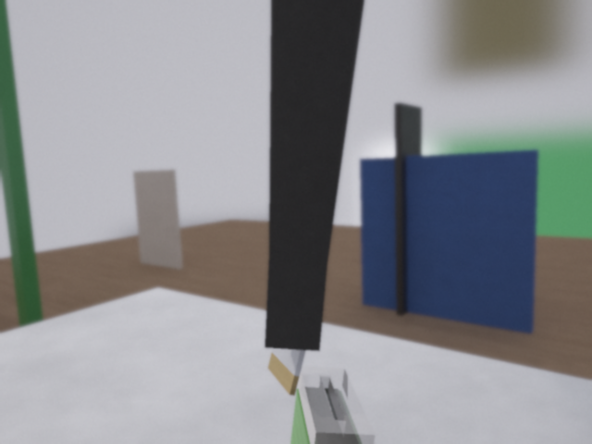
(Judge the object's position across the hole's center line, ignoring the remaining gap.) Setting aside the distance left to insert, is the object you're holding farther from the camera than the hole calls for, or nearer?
Nearer
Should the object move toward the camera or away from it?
away
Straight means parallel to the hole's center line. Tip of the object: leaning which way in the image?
Left
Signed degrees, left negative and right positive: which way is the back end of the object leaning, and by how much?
+7°
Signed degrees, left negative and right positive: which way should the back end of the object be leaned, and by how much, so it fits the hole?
-7°
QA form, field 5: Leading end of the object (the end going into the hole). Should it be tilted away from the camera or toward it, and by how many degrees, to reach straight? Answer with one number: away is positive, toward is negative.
13°
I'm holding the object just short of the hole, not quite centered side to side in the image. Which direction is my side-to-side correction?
Rightward.
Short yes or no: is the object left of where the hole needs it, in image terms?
Yes
